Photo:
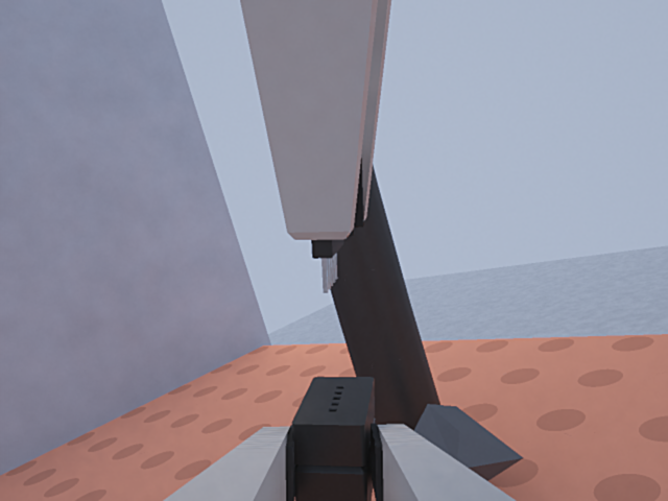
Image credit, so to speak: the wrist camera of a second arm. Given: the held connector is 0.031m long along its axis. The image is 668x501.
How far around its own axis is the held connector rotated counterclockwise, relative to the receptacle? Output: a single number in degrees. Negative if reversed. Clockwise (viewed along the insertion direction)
-1

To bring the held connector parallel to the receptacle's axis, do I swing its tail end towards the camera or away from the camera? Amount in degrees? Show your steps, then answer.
If it were straight, the held connector would be seen about 79° from end-on
It's seen about 77° from end-on
Its tail end leans 79 - 77 = 2° towards the camera, so its tip points away from the camera
So: Away, 2 deg

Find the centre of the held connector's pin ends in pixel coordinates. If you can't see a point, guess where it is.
(330, 285)

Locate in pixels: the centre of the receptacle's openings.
(336, 398)

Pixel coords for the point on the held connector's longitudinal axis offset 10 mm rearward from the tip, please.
(328, 242)

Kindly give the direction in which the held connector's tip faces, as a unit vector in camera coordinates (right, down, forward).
[0.04, 0.99, 0.16]

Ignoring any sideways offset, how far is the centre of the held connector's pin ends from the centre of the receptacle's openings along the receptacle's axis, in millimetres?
26.3 mm

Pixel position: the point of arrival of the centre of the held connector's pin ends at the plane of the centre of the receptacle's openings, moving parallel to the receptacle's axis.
(334, 394)

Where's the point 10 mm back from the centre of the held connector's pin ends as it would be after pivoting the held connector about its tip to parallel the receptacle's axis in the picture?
(329, 242)
